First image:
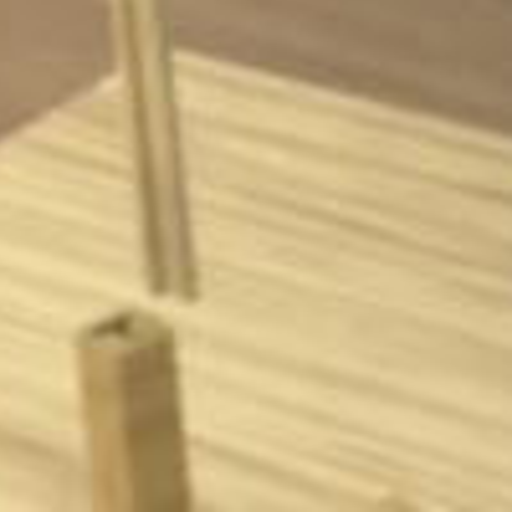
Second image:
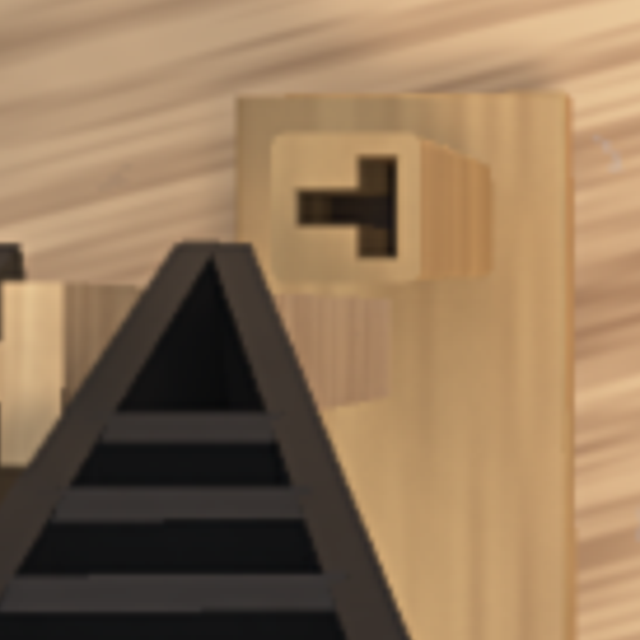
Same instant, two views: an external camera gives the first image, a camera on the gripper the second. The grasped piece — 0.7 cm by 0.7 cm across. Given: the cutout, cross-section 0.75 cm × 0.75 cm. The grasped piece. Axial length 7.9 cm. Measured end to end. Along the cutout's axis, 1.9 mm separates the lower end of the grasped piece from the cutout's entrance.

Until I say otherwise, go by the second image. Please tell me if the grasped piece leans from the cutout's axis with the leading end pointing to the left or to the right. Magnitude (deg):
right, 1°
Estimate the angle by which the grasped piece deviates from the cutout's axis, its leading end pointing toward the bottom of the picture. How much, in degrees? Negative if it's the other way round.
1
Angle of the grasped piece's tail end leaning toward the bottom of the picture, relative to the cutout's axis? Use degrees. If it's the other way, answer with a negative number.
-1
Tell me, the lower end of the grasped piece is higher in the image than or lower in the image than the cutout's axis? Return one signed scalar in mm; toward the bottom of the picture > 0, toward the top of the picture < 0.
10.2
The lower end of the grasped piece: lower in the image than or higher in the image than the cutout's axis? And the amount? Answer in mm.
lower, 10.2 mm
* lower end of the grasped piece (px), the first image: (178, 293)
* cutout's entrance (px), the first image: (123, 329)
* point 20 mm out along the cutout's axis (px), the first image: (109, 203)
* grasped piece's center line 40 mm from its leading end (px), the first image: (150, 44)
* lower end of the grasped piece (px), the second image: (342, 348)
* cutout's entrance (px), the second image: (346, 207)
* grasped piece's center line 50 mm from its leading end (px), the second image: (164, 360)
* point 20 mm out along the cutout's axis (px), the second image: (296, 200)
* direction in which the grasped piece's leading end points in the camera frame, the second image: [0.02, 0.08, 1.00]
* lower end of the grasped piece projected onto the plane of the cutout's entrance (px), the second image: (346, 347)
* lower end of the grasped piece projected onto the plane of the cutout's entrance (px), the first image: (180, 305)
